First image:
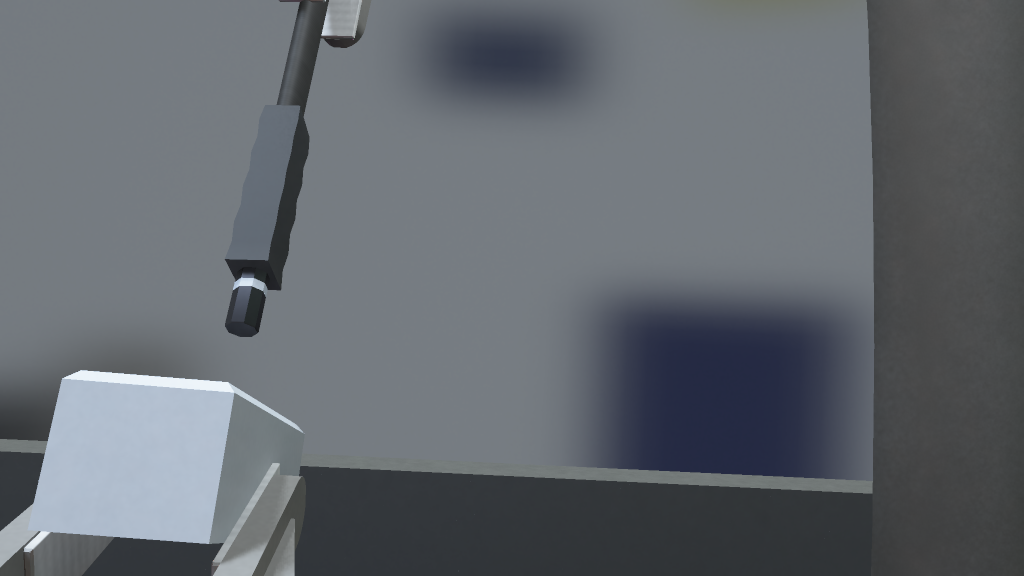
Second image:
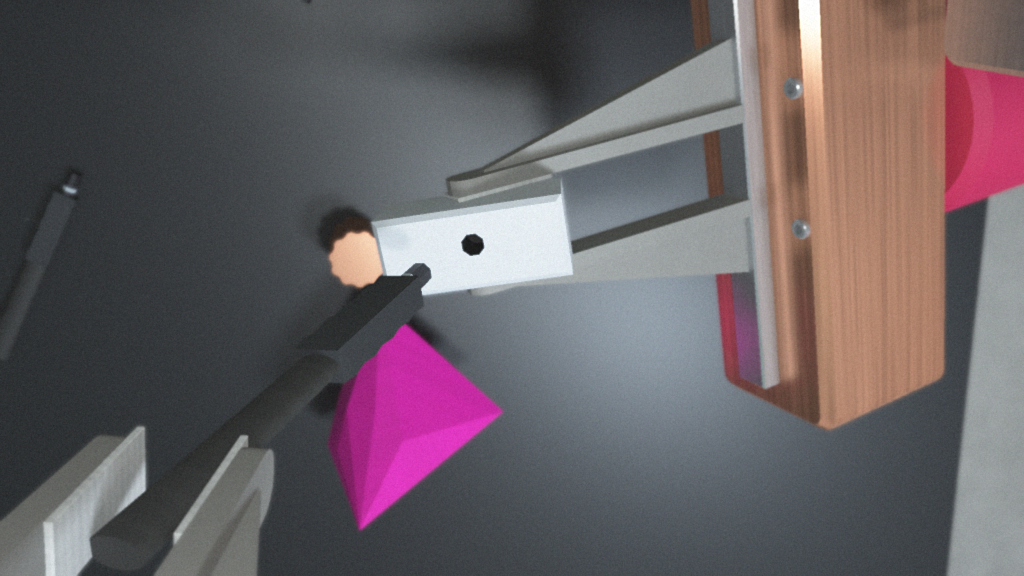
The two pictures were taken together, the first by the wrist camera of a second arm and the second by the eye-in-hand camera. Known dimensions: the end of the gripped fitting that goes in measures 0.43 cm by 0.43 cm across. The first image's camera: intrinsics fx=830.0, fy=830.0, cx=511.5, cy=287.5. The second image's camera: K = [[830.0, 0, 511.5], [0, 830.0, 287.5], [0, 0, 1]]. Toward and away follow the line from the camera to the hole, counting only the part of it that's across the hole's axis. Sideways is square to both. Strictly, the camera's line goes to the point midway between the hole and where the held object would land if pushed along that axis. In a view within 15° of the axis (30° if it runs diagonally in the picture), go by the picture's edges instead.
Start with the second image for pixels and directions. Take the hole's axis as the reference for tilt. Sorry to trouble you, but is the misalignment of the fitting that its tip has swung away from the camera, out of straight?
No
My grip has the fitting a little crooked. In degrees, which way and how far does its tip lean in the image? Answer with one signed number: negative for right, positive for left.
-12°
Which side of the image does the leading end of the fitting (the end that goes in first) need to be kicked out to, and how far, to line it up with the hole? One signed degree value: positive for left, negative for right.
12°
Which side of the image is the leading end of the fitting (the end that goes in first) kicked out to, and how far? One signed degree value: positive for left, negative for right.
-12°
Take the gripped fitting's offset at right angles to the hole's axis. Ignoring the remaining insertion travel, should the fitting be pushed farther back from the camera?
No.
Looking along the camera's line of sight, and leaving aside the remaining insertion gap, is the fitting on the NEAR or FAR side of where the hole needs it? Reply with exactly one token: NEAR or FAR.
FAR
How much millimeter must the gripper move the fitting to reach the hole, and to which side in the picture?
7 mm to the right
